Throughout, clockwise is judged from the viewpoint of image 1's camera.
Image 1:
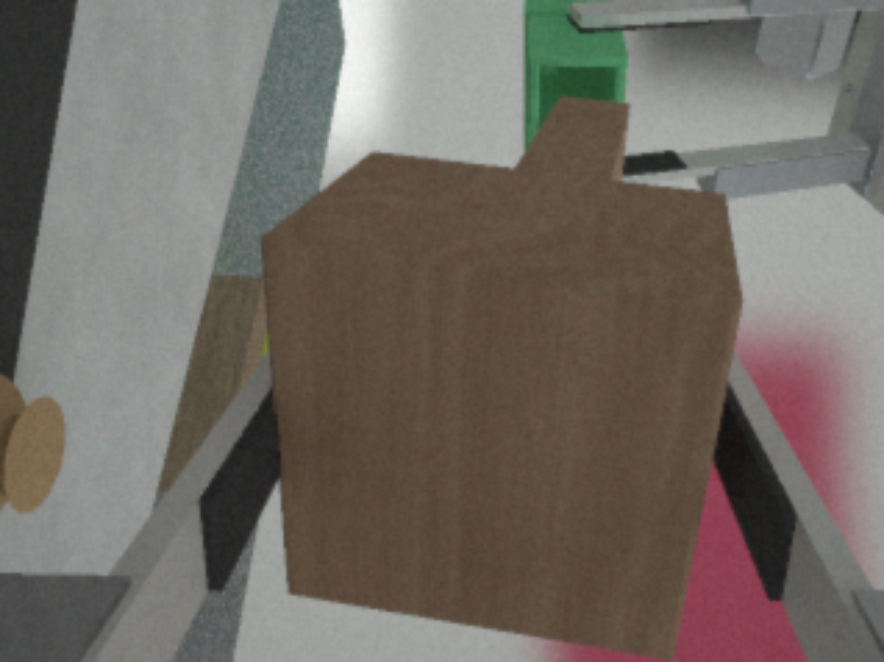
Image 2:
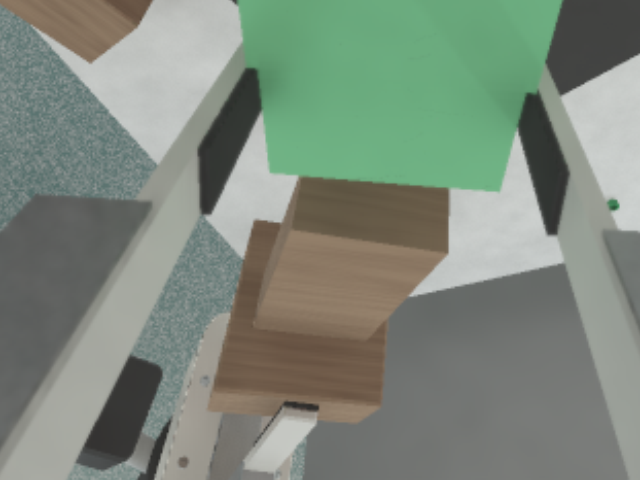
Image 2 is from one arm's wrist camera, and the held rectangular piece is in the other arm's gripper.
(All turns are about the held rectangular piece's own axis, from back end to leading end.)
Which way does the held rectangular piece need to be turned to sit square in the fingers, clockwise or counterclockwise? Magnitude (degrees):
1° counterclockwise
